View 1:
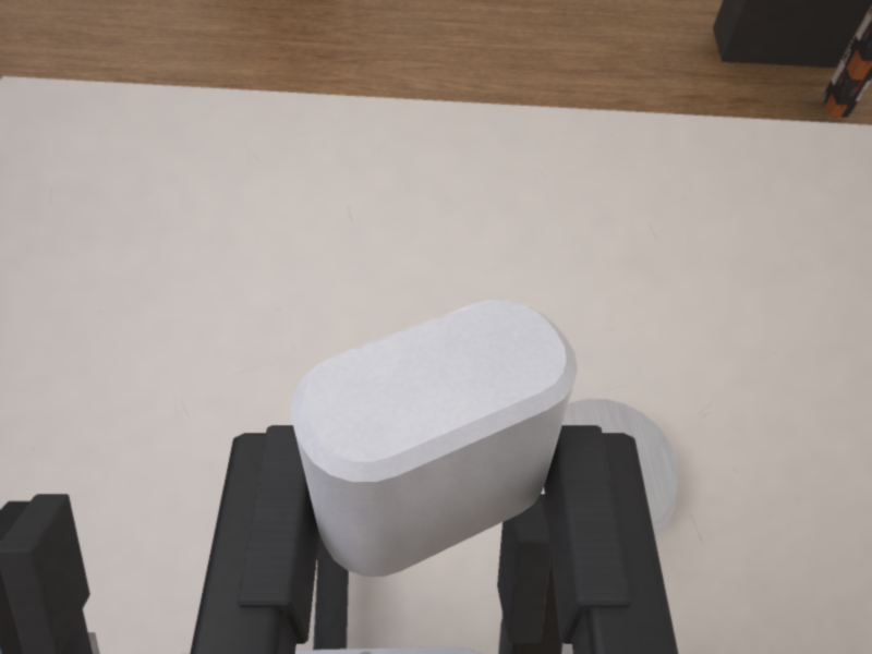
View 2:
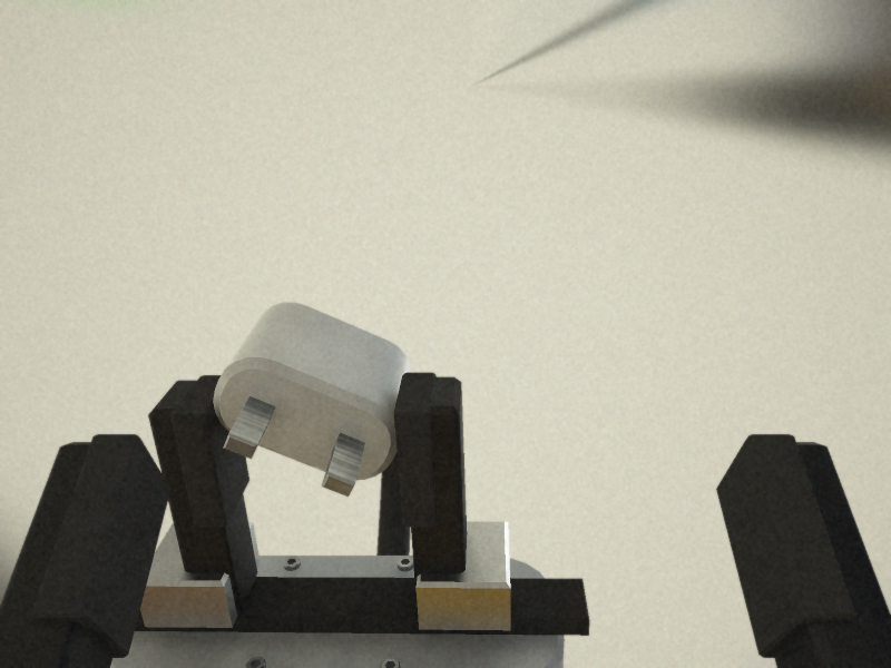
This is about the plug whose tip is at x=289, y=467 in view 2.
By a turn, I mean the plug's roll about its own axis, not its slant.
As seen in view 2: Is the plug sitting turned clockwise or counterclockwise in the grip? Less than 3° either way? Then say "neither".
clockwise
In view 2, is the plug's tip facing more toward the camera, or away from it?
toward
